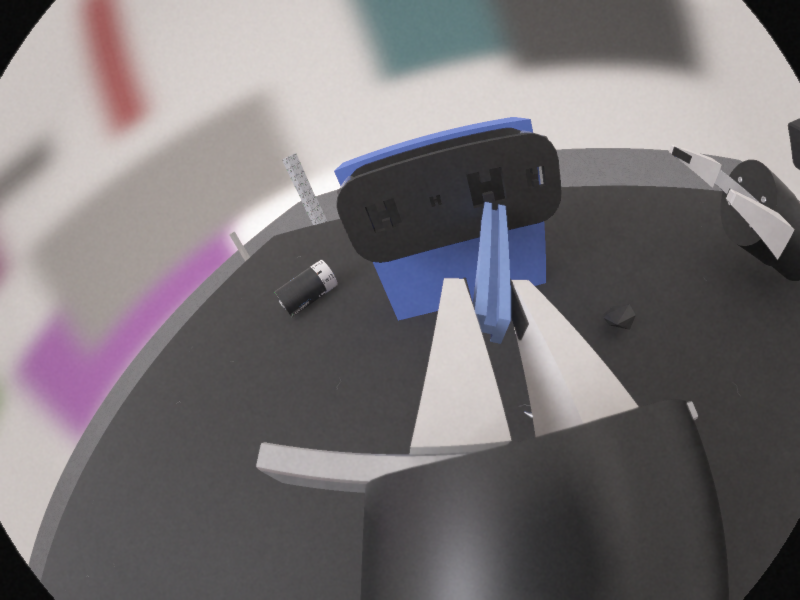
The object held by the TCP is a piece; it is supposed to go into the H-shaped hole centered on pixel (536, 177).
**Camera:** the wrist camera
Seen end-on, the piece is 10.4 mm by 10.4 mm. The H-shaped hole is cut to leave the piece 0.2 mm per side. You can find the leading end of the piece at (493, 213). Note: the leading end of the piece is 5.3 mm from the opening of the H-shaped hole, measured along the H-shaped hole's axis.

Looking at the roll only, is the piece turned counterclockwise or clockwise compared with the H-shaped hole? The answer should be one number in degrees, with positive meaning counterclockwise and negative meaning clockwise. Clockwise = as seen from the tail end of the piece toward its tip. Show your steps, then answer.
Across its tip, its midline runs from (483, 211) to (503, 215)
Matched to the H-shaped hole, that would run from (483, 214) to (503, 212)
So it's rolled about 19° clockwise
Answer: -19
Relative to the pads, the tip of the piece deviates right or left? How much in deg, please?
right, 16°
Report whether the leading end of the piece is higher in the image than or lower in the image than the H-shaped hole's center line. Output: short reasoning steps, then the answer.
Tip at (493, 213), H-shaped hole at (536, 177)
Gap along the axis ≈ 5.3 mm
Pushed straight in, it lands at (490, 209)
Its miss has a component of 36.8 px down in the image
Scale that way ≈ 1.84 px/mm
Offset = 36.8 / 1.84 = 20.0 mm
Answer: lower
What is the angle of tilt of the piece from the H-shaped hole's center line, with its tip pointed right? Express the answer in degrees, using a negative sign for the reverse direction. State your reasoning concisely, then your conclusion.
Tip at (493, 213)
50 mm back along its center line: (492, 271)
If it were straight, that would be at (531, 263)
The difference has a component of 34.9 px left
At about 2.53 px/mm, that's 34.9 / 2.53 = 13.8 mm
Its tail end leans asin(13.8 / 50) = 16° that way, so its tip points right
Answer: 16
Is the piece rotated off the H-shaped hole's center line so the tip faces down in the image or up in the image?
up
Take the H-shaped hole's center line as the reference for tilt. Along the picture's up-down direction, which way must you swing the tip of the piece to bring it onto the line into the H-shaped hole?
Downward
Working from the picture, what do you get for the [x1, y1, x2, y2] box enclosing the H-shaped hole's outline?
[525, 166, 546, 188]
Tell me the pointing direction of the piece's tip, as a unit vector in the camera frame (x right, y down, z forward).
[0.28, -0.67, 0.69]
